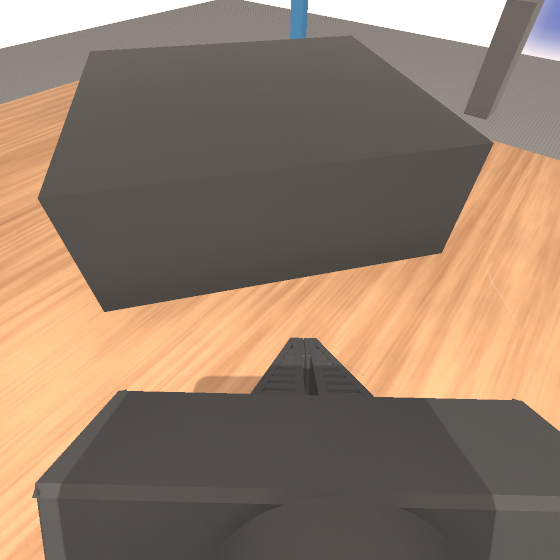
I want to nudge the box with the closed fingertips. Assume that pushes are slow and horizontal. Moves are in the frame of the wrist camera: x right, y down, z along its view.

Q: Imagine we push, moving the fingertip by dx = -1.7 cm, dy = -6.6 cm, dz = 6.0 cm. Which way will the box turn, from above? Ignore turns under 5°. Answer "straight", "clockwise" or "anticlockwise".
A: straight

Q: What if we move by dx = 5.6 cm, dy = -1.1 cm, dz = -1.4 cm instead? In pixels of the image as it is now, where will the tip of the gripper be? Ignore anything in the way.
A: [438, 337]

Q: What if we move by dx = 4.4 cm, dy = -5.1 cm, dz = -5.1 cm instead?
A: [450, 231]

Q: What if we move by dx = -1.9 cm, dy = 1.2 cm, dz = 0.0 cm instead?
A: [262, 381]

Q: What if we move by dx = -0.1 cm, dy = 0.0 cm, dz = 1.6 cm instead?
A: [298, 349]

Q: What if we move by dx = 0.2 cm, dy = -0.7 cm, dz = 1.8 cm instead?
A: [304, 333]

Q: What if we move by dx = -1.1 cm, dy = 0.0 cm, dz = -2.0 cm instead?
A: [277, 366]
